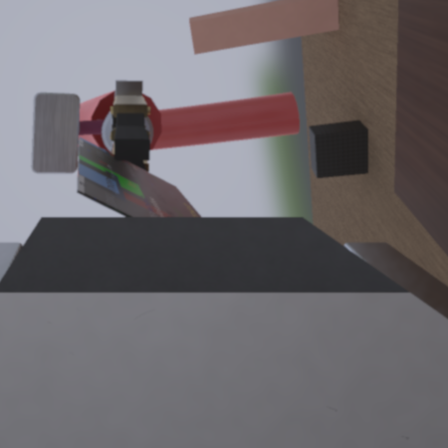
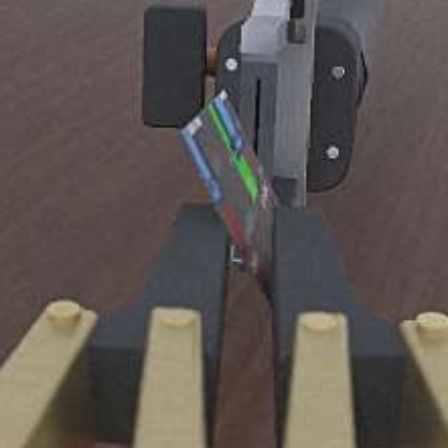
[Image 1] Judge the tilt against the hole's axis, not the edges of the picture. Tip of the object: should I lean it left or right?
Left.

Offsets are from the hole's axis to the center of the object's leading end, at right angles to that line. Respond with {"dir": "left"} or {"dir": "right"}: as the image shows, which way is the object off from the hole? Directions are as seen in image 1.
{"dir": "left"}

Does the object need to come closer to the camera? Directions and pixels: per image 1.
Yes.

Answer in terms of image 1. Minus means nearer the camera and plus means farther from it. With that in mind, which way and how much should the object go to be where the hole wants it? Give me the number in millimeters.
-2.2 mm

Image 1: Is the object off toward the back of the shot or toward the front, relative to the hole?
Toward the back

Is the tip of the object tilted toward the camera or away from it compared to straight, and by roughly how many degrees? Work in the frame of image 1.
Away from the camera, 4°

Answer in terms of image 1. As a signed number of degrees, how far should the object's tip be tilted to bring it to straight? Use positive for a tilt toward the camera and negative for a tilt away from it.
+4°

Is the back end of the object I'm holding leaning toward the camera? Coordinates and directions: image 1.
Yes.
